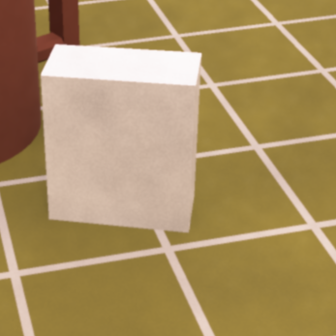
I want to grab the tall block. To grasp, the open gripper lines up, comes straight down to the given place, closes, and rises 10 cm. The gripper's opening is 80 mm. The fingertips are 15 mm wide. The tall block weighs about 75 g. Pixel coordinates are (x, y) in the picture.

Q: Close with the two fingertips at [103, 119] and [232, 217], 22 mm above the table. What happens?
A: It's held firmly, and lifts cleanly.
